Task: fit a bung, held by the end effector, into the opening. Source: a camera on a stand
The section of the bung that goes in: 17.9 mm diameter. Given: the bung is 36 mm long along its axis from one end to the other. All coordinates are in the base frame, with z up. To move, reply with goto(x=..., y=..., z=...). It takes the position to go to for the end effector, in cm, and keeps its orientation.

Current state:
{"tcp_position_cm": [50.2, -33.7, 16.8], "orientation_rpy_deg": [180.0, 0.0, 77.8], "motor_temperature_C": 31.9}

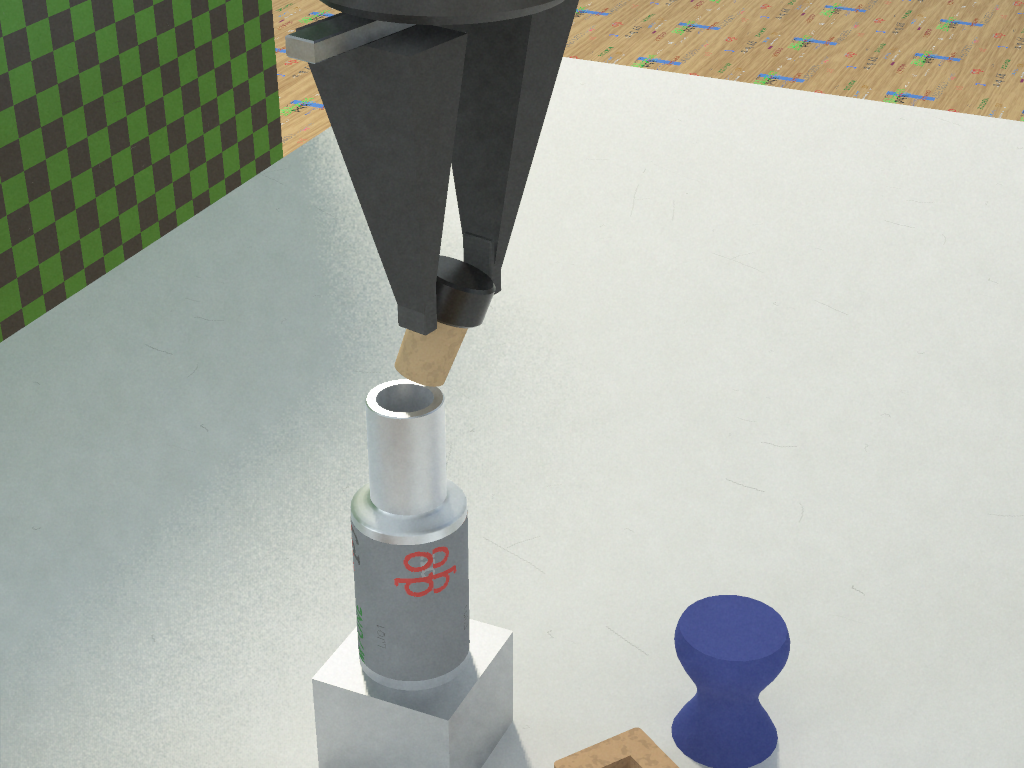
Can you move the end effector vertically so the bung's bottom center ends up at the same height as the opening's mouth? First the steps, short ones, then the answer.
Now at [50.2, -33.7, 16.8]
Move by [0.0, 0.0, -0.5]
x: 50.2 + 0.0 = 50.2
y: -33.7 + 0.0 = -33.7
z: 16.8 - 0.5 = 16.3
Answer: goto(x=50.2, y=-33.7, z=16.3)
